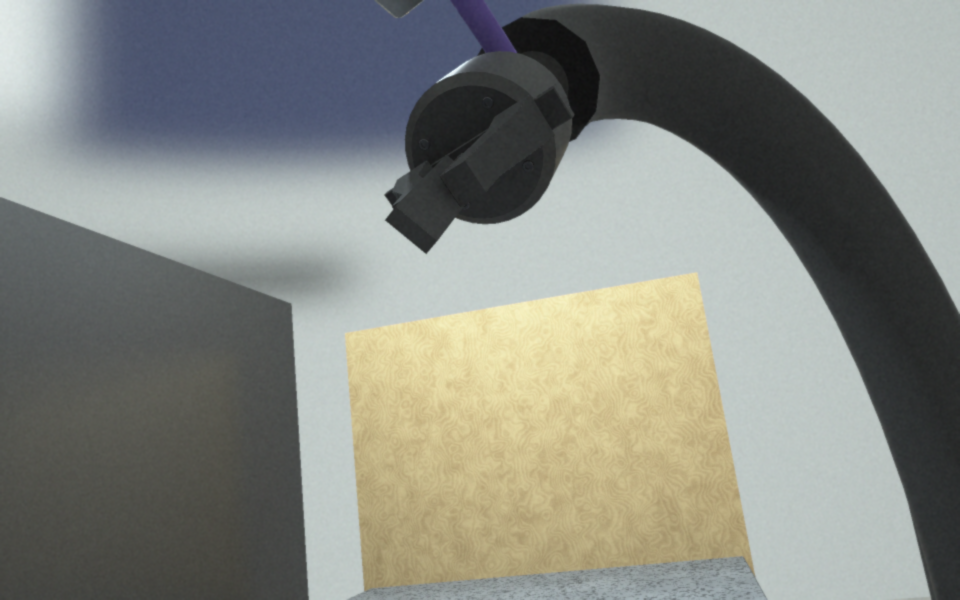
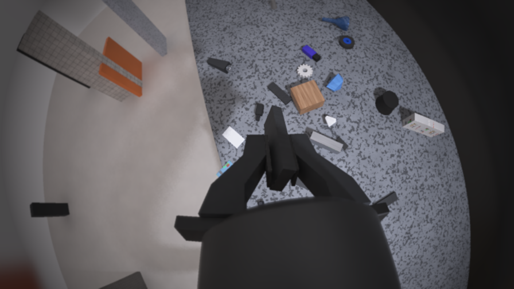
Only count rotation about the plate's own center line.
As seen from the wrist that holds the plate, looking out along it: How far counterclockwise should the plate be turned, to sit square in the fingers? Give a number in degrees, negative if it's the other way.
18
